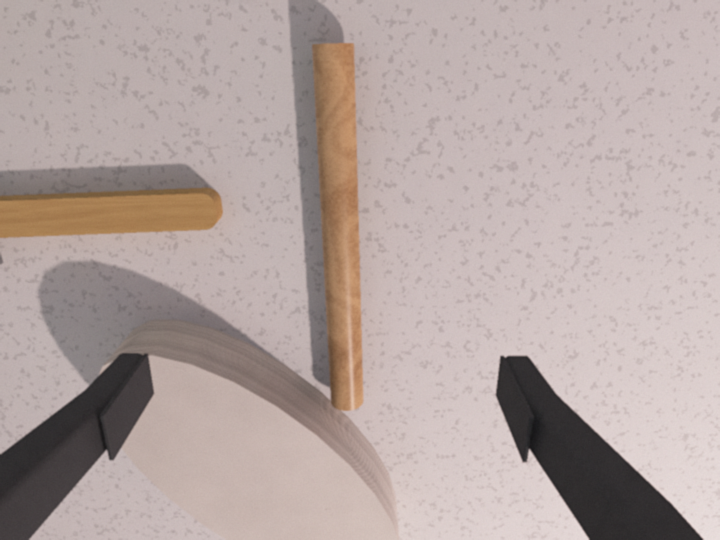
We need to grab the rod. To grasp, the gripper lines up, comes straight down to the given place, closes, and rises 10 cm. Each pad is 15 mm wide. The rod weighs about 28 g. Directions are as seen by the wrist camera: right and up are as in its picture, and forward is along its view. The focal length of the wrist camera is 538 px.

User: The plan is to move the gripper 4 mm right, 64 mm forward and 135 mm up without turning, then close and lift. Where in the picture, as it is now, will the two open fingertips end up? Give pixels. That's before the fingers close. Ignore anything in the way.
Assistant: [218, 34] and [469, 36]

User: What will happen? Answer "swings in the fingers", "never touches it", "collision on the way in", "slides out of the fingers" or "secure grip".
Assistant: secure grip
